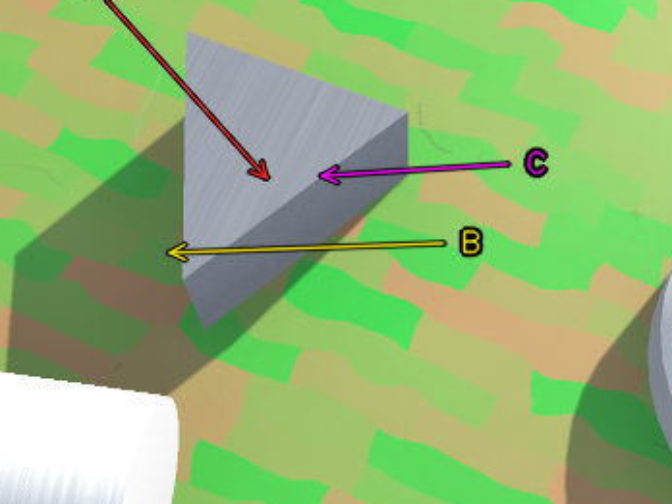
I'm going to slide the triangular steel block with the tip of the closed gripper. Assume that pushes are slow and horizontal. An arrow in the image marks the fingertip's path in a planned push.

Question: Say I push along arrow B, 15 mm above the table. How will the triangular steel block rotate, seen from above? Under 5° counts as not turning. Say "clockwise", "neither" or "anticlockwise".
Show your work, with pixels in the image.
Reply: The push goes from (443, 243) to (169, 252).
In the image, it goes mostly left.
The center of mass is at (267, 168).
The push's line passes below the center of mass.
Pushing left, below the center of mass, turns it clockwise.
Answer: clockwise
